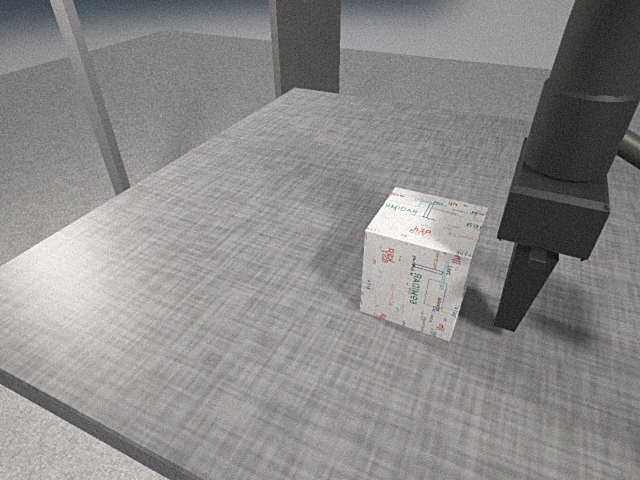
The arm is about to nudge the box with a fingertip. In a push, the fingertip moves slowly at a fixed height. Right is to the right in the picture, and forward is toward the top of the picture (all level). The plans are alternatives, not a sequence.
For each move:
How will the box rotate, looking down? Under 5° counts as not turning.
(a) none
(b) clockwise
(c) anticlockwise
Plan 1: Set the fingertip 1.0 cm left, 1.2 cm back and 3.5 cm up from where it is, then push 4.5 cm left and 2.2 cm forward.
b
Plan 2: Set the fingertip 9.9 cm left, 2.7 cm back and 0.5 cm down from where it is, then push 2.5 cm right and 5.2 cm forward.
a
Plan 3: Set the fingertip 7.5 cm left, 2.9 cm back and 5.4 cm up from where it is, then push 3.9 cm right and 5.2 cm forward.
c
